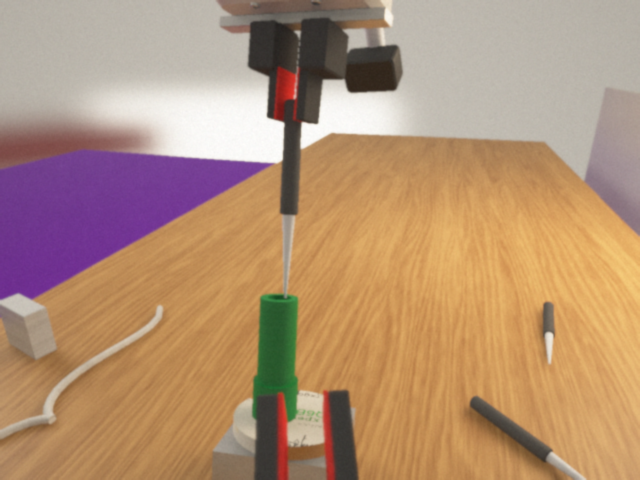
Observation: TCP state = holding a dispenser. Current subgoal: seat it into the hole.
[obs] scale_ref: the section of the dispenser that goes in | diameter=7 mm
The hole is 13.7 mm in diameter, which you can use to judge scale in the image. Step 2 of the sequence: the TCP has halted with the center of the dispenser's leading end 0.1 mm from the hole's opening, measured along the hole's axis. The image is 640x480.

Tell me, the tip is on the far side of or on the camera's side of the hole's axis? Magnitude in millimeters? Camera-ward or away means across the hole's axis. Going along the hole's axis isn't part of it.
Unclear from this view: probably between 3 mm to the camera's side and 8 mm to the far side. A closer look or another angle would help.

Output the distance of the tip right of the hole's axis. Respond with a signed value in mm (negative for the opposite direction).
+3

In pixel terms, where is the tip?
(285, 297)

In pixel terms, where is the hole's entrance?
(279, 297)

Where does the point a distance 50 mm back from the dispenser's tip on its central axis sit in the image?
(289, 209)

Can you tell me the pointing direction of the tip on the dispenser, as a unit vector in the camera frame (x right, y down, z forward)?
[-0.05, 0.99, 0.09]

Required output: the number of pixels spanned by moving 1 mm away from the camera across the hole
0.4

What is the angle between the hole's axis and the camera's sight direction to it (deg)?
77°

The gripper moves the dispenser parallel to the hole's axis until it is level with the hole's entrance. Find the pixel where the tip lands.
(285, 297)
